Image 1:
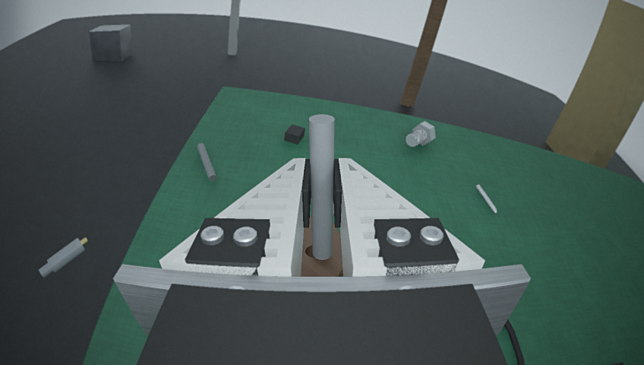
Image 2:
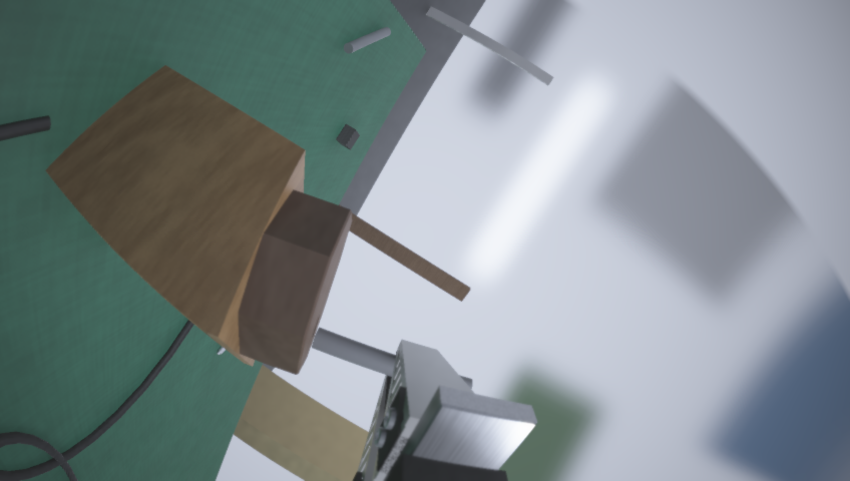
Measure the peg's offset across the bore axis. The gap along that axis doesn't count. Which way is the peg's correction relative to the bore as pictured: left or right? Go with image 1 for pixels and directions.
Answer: Left
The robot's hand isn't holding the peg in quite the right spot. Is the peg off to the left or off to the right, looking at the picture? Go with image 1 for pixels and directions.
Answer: It's off to the right.
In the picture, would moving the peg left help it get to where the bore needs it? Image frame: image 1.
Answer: Yes
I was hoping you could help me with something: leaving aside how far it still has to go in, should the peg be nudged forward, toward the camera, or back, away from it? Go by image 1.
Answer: back
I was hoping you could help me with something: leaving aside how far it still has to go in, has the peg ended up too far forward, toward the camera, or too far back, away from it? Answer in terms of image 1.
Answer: forward
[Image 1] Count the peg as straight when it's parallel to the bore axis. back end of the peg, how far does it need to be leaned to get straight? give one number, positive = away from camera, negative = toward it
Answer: +4°
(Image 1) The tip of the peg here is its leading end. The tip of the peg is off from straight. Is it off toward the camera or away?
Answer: away
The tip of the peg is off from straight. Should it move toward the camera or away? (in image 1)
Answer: toward
